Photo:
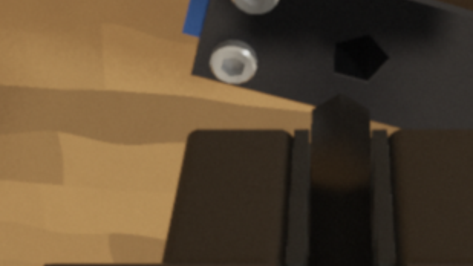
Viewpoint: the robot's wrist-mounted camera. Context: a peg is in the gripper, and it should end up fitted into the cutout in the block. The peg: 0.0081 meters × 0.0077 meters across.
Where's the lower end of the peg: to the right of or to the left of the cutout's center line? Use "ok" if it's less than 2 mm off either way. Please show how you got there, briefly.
Tip at (340, 116), cutout at (359, 59)
Gap along the axis ≈ 10.3 mm
Pushed straight in, it lands at (340, 73)
Its miss has a component of 18.6 px to the left
Scale that way ≈ 6.72 px/mm
Offset = 18.6 / 6.72 = 2.8 mm
Final answer: Left
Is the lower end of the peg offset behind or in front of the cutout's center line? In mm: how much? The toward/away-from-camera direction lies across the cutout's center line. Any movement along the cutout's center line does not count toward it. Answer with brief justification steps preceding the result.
Tip at (340, 116), cutout at (359, 59)
Gap along the axis ≈ 10.3 mm
Pushed straight in, it lands at (340, 73)
Its miss has a component of 13.7 px away from the viewer
Scale that way ≈ 5.47 px/mm
Offset = 13.7 / 5.47 = 2.5 mm
Final answer: 2.5 mm behind
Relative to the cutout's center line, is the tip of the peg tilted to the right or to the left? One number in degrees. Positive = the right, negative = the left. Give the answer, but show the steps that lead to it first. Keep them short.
Tip at (340, 116)
20 mm back along its center line: (340, 219)
If it were straight, that would be at (340, 219)
The difference has a component of 0.0 px to the left
At about 8.1 px/mm, that's 0.0 / 8.1 = 0.0 mm
Its tail end leans asin(0.0 / 20) = 0° that way
Final answer: 0
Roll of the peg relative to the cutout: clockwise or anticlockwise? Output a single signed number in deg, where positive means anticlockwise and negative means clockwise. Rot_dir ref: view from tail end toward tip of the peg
18
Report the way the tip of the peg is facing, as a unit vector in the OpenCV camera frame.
[0.00, -0.68, 0.73]
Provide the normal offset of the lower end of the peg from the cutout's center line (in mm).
3.7
